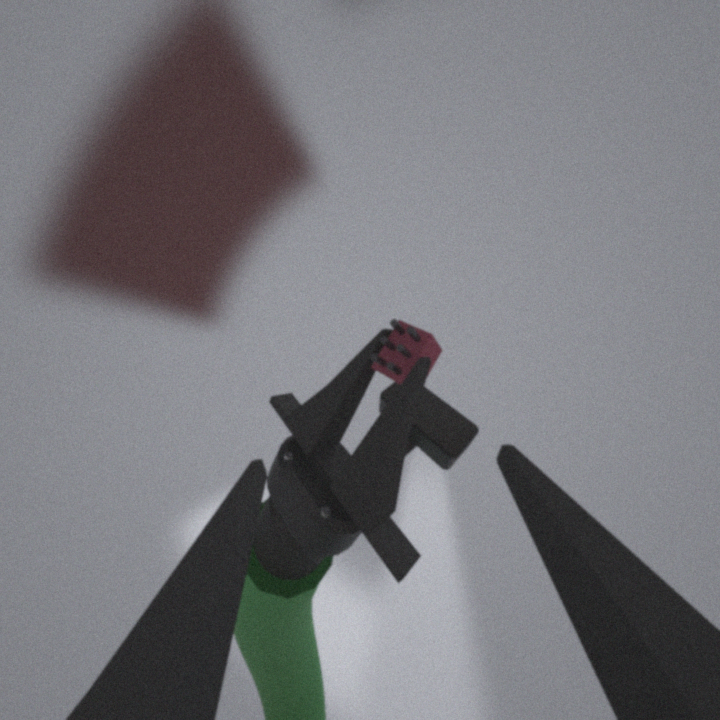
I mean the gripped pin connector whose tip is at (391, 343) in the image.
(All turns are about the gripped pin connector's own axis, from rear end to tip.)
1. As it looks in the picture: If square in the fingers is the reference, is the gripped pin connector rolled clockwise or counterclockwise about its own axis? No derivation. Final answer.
counterclockwise
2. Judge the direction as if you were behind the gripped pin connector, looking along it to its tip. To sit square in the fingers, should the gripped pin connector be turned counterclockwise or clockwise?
counterclockwise
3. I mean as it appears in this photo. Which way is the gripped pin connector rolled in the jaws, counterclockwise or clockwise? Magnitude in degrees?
counterclockwise, 11°
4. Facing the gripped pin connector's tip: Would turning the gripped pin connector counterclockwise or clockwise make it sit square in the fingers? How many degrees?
clockwise, 11°
